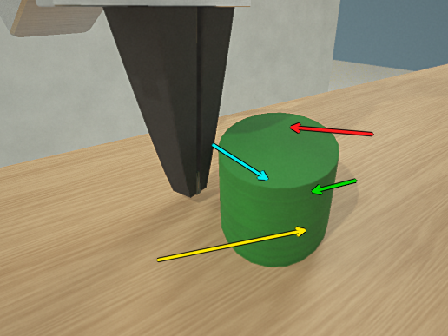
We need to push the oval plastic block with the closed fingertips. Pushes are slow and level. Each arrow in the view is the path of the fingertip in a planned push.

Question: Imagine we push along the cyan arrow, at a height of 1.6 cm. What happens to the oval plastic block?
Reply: It slides along with almost no turn.

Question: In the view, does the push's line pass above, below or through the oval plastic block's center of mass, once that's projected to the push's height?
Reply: Through it

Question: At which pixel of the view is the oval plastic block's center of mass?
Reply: (276, 175)

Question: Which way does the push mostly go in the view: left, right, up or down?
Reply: right
